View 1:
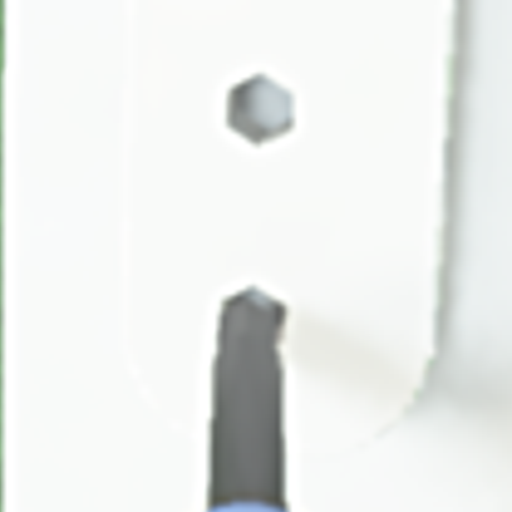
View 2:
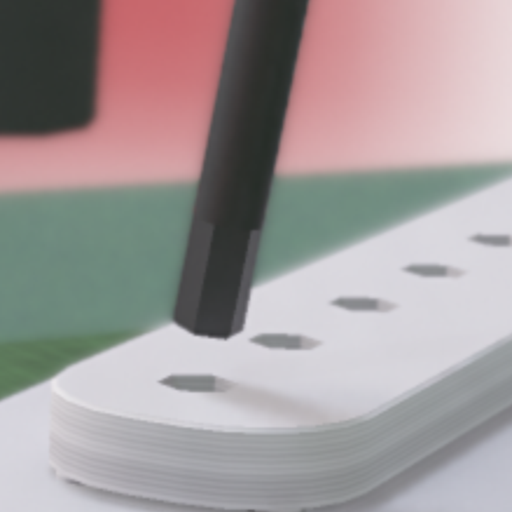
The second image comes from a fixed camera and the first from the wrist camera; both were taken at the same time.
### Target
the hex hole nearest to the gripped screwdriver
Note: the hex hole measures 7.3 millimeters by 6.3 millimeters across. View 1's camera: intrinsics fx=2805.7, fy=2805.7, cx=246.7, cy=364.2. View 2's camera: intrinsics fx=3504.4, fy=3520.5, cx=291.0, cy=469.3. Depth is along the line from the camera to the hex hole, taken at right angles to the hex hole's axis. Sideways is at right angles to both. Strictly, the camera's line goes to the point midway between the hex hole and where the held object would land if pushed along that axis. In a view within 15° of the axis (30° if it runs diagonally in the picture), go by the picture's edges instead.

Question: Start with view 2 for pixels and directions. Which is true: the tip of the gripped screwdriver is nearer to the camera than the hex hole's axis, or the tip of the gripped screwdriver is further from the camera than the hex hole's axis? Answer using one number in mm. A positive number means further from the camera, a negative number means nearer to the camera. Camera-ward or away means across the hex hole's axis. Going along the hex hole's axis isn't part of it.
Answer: +1
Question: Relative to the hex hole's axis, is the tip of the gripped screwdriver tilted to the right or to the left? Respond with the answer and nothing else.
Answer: left
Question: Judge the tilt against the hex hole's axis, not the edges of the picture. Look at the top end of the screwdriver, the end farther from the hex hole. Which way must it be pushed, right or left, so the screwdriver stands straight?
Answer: Left
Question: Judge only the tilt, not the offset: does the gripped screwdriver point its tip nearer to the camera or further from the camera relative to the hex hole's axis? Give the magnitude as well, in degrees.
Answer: further, 3.6°
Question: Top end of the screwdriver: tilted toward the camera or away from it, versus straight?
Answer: Toward
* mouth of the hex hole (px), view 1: (252, 321)
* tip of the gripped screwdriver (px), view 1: (247, 329)
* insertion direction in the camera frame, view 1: [0.15, -0.33, 0.93]
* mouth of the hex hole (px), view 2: (198, 383)
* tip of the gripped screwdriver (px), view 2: (206, 329)
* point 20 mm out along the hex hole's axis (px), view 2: (210, 154)
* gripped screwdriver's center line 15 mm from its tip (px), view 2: (239, 162)
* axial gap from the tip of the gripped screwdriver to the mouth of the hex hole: 5 mm
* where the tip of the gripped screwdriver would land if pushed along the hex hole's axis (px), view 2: (203, 381)
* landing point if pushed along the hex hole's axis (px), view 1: (254, 313)
